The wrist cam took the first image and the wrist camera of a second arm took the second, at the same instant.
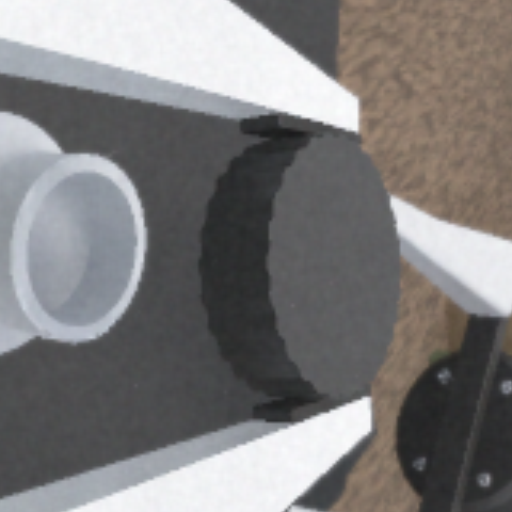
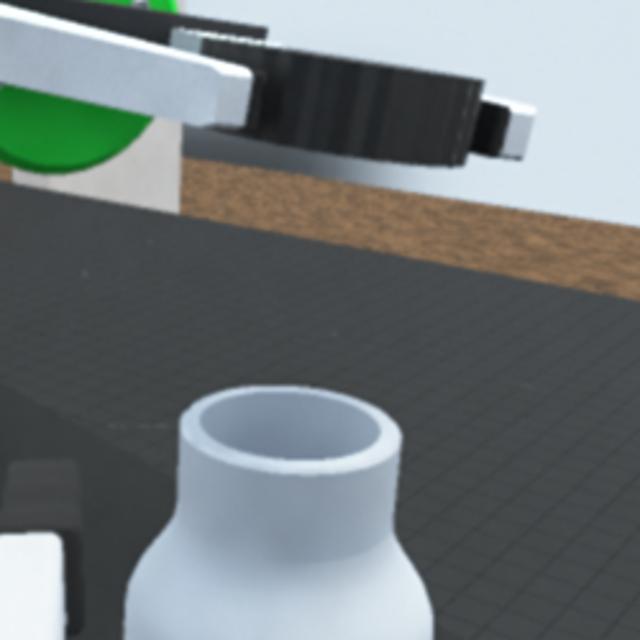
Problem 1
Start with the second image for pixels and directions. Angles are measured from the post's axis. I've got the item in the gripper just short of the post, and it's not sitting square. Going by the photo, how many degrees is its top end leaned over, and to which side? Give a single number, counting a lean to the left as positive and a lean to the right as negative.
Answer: -7°

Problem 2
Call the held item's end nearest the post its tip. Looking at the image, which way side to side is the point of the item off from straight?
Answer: Left

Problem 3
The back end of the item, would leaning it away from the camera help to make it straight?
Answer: No

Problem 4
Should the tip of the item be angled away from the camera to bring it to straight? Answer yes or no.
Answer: yes

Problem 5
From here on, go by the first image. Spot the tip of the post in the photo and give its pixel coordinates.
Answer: (85,249)

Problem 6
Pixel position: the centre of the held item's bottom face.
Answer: (279,268)

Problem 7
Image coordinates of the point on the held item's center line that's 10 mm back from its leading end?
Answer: (328,266)

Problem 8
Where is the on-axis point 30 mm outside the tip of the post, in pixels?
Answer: (190,265)

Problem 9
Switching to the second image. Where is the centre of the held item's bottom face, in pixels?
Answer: (325,141)

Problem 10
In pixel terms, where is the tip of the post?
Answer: (289,423)

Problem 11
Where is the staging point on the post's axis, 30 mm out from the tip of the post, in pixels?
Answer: (301,254)

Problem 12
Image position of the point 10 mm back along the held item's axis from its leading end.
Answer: (338,76)

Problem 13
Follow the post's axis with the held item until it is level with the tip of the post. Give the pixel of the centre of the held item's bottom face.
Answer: (304,426)

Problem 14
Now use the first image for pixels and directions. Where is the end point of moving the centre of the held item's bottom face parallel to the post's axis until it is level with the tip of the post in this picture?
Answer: (93,241)

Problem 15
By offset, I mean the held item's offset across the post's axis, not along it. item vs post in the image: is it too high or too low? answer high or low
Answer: high

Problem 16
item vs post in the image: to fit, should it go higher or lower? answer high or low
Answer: low
